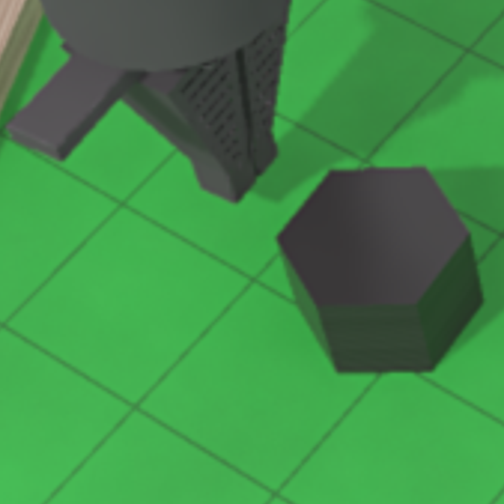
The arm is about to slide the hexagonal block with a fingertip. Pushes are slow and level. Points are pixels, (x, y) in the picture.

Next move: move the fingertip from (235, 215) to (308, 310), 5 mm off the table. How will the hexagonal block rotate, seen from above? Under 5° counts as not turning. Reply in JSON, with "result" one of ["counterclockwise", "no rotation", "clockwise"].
{"result": "counterclockwise"}
